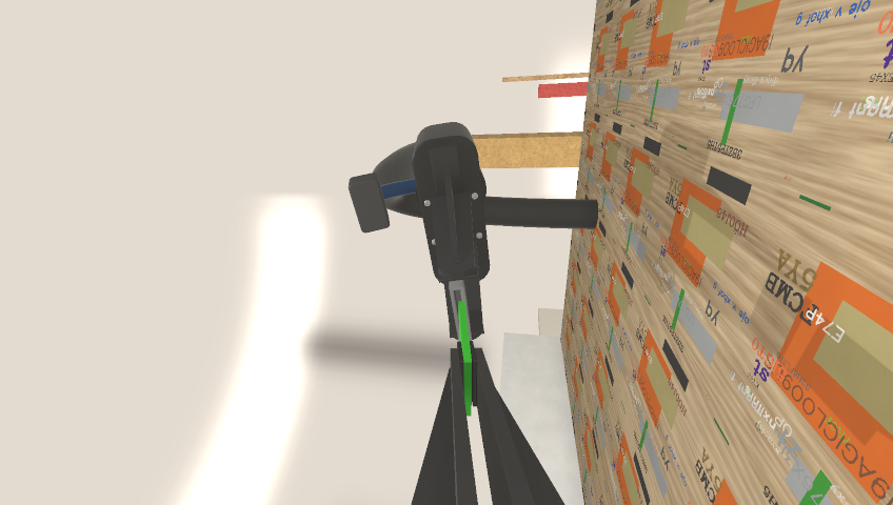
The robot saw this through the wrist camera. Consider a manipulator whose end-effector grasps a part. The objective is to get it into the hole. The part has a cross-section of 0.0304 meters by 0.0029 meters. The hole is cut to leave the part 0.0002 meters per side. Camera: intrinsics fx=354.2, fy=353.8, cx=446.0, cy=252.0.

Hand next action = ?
Turn the part 7 degrees anticlockwise, as seen from its tail end. Then guide it straight in.
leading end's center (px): (461, 326)
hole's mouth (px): (461, 315)
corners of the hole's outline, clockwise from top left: (453, 291), (460, 290), (468, 338), (461, 339)
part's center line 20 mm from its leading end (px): (464, 357)
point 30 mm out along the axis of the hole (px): (465, 361)
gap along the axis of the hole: 8.1 mm
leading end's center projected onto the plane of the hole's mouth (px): (461, 315)
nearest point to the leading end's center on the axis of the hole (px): (462, 326)
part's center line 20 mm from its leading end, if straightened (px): (464, 357)
